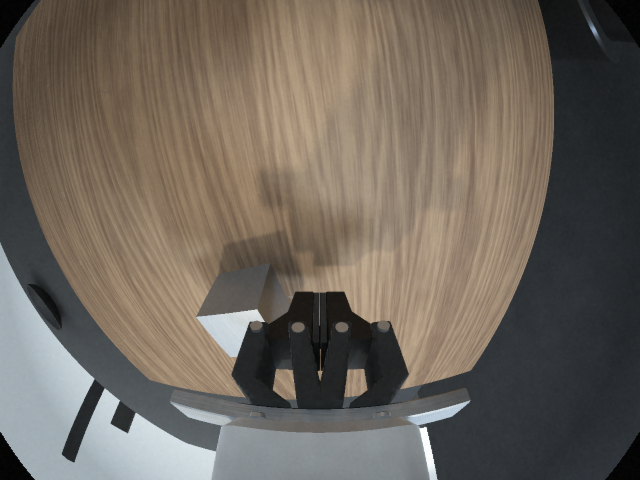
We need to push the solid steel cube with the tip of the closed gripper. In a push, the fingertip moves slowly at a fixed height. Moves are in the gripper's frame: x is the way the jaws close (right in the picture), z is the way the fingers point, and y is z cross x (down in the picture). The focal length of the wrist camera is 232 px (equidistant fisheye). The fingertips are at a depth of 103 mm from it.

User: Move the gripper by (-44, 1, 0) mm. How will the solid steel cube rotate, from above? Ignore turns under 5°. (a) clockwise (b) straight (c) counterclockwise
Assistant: c
